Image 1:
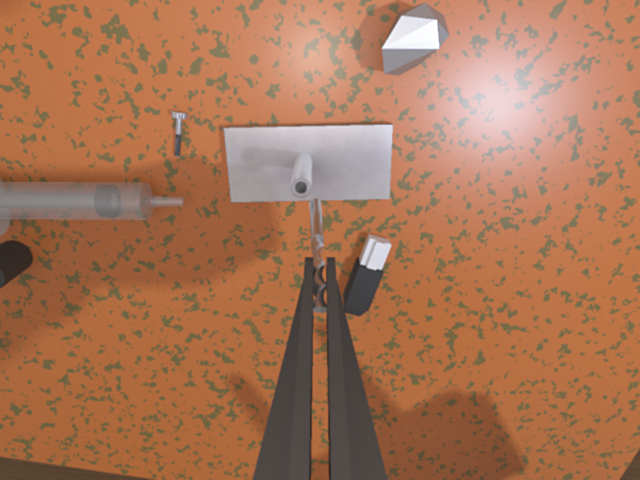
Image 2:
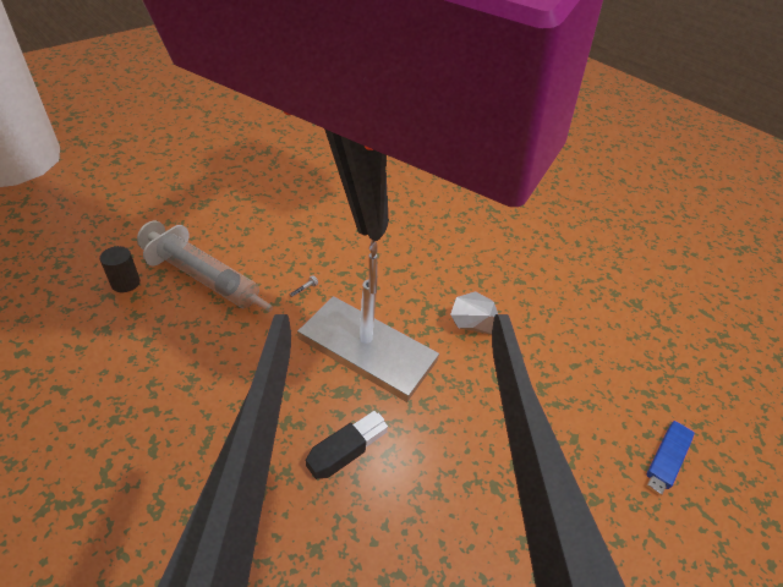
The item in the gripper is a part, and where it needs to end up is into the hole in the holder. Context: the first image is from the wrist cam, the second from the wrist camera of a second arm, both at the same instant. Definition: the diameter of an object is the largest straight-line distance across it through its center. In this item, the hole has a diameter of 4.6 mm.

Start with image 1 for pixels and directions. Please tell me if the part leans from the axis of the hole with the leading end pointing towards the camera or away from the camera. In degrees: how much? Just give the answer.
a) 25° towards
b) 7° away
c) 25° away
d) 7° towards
d
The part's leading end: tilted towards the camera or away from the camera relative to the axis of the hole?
Towards
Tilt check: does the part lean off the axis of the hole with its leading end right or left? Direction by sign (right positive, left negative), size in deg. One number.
-2
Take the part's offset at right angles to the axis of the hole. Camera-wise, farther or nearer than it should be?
Farther
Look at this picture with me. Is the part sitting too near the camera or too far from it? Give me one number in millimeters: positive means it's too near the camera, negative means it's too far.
-4.9 mm
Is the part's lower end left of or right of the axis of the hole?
Right
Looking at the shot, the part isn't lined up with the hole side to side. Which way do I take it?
Left
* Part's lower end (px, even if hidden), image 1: [315, 202]
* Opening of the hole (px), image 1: [301, 188]
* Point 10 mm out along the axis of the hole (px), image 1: [300, 195]
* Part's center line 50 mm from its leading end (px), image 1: [319, 277]
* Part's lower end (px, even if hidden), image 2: [372, 291]
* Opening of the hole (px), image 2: [370, 284]
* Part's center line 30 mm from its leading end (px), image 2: [373, 253]
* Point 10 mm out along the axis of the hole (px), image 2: [371, 270]
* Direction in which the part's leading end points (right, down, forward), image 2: [-0.03, 0.60, 0.80]
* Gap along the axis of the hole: 2.3 mm
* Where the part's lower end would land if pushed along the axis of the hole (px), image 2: [372, 294]
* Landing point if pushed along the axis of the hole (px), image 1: [315, 201]
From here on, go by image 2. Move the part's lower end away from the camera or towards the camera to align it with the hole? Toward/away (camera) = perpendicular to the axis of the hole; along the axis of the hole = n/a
Away
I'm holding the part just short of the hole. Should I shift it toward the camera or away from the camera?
I should shift it away from the camera.
